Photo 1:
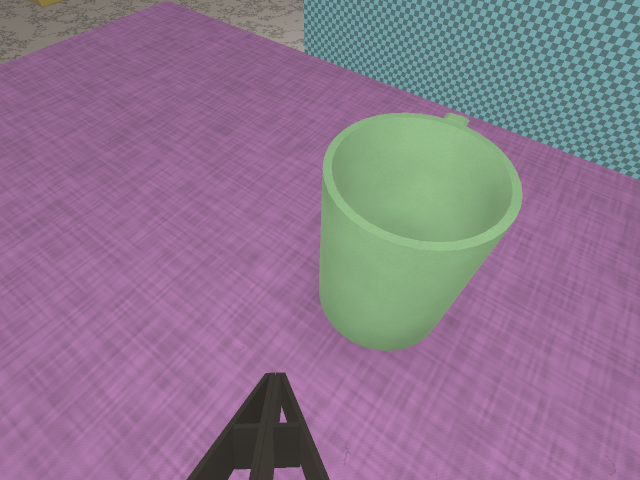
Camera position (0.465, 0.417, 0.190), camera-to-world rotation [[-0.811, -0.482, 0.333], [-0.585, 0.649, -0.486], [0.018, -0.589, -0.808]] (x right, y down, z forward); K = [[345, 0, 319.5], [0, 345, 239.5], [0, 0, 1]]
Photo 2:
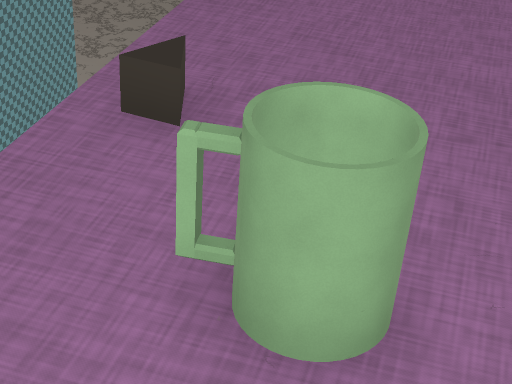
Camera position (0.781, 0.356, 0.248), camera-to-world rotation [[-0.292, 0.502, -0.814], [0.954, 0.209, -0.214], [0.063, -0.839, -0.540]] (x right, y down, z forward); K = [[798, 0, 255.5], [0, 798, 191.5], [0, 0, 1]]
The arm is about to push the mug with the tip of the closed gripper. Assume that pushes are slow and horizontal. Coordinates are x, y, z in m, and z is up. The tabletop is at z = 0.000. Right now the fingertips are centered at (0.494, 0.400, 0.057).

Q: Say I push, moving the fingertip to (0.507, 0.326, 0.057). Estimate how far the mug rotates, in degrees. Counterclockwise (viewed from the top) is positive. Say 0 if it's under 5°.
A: -15

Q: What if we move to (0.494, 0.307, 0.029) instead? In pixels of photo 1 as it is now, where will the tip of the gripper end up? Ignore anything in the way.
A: (388, 257)

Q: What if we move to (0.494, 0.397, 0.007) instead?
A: (289, 407)

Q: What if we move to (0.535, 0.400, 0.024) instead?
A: (215, 351)

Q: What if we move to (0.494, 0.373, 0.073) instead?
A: (320, 313)
